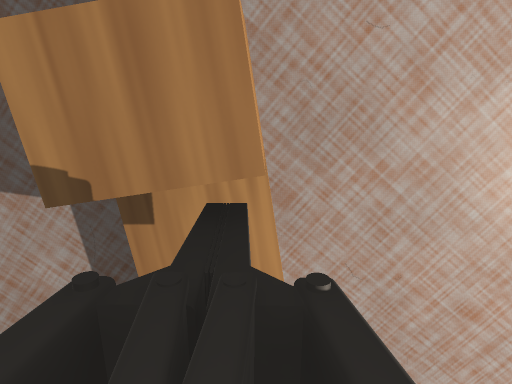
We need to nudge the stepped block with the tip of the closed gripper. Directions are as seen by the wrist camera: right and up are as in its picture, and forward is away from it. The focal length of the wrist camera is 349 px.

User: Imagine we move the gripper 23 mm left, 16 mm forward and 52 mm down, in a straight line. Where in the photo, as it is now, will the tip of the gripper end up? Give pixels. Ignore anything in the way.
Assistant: (169, 365)

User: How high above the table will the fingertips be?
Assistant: 36 mm

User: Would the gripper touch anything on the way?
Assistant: No.
